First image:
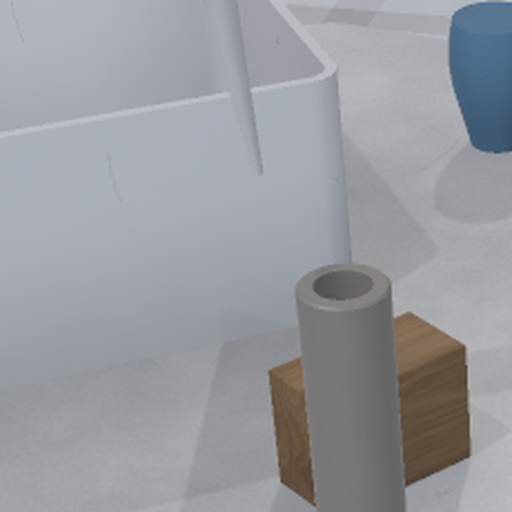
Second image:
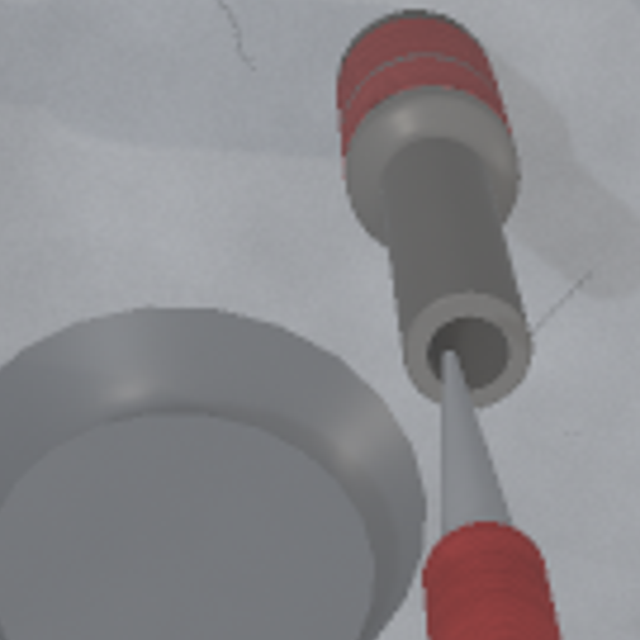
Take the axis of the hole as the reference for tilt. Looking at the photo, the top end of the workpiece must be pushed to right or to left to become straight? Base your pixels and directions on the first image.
right

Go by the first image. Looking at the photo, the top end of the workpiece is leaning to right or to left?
left

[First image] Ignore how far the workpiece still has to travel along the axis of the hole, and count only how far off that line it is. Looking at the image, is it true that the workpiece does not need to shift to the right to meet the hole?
No

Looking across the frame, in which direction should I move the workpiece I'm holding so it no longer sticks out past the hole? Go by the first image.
To the right.

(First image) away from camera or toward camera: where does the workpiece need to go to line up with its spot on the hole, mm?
away from camera, 2.4 mm

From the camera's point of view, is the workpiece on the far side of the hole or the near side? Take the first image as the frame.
The near side

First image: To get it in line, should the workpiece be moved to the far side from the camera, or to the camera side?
To the far side from the camera, 2.4 mm.
